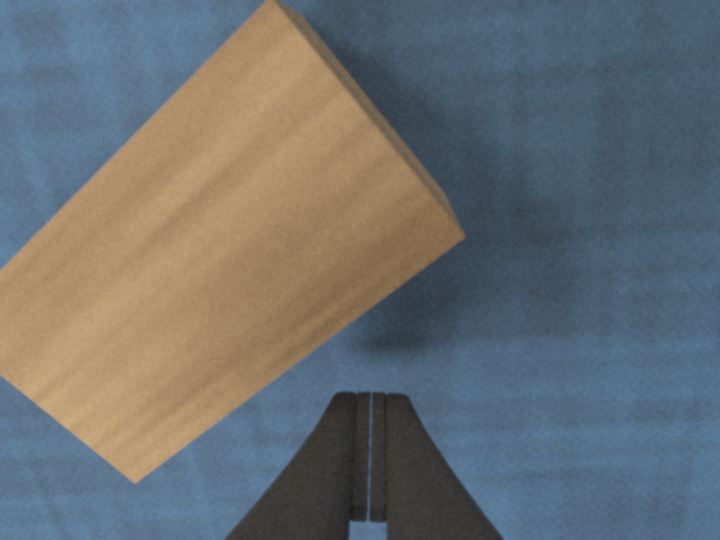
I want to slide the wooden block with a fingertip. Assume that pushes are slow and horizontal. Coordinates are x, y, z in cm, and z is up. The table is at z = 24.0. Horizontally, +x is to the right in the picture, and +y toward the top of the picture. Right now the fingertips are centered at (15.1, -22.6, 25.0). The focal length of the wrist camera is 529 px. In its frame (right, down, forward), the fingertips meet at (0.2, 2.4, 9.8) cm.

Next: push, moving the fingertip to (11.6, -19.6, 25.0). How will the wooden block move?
It slides, and turns clockwise by about 40° (seen from above).

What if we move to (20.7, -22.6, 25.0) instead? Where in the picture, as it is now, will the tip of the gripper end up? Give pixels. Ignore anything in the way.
(679, 405)

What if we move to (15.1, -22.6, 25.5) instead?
(370, 417)

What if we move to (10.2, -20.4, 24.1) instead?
(108, 265)
